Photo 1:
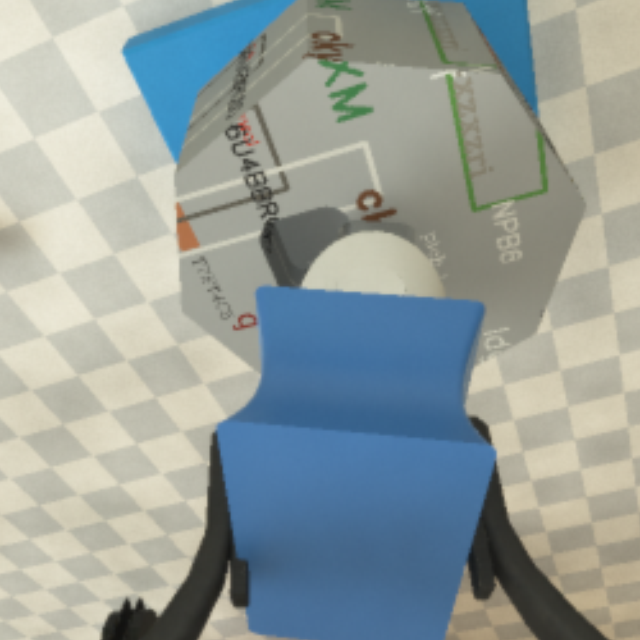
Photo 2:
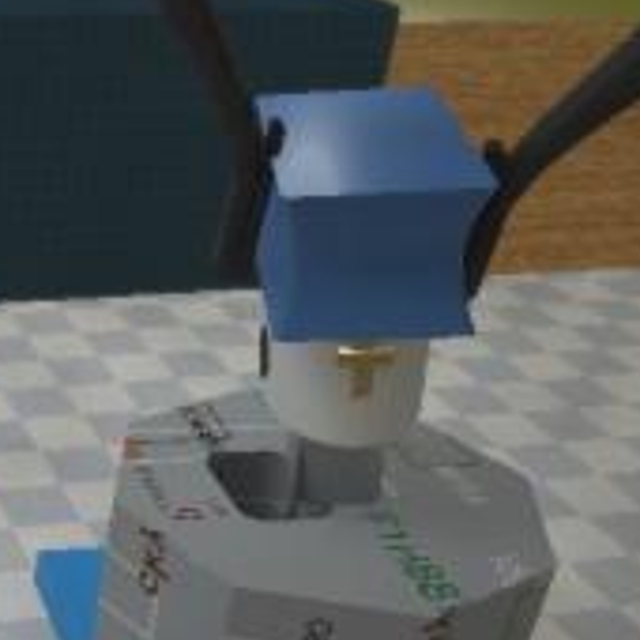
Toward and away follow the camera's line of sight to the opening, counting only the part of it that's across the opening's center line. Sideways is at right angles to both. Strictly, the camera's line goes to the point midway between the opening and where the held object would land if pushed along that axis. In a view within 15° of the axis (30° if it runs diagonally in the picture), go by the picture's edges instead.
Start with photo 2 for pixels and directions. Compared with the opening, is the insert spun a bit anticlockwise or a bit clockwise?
clockwise
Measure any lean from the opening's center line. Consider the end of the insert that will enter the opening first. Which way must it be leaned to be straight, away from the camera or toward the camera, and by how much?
Toward the camera, 3°
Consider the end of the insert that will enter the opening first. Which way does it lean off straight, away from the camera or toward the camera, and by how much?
Away from the camera, 3°
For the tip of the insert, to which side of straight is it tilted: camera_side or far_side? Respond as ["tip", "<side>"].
["tip", "far_side"]
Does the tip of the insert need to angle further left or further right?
Further left
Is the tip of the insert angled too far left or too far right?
Too far right
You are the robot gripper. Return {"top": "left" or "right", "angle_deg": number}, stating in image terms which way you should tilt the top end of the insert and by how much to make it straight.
{"top": "right", "angle_deg": 7}
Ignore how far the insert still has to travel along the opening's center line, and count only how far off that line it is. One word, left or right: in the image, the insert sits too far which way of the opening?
right
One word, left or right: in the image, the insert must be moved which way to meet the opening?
left
